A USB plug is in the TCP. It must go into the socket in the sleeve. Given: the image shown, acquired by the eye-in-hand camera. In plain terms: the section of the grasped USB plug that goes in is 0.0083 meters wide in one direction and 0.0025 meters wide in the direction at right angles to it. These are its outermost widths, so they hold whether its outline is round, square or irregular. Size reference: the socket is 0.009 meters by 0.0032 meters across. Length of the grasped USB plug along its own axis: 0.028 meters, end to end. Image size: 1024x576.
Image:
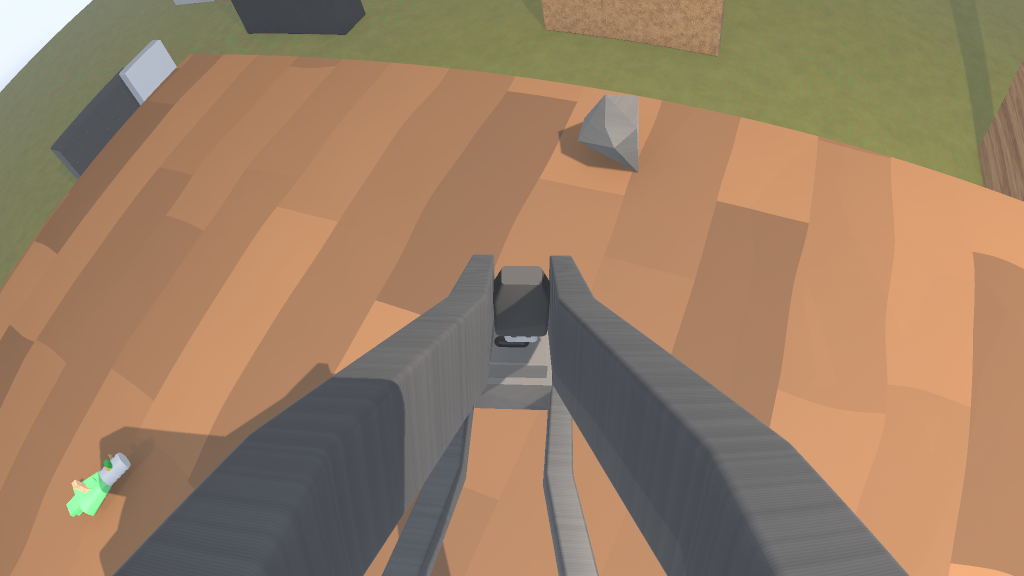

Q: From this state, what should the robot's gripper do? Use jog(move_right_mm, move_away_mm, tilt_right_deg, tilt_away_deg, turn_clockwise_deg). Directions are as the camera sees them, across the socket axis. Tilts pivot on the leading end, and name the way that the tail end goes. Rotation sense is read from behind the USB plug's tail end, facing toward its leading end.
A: jog(-2.4, 0.2, 0, 0, 1)
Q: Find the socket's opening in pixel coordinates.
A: [511, 341]
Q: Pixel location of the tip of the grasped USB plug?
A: [521, 338]
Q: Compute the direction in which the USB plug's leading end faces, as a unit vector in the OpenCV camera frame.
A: [0.01, 0.55, 0.84]
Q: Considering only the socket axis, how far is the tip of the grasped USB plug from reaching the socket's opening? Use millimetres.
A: 2.3 mm
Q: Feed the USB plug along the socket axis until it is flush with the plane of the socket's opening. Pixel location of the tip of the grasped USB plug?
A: [521, 342]
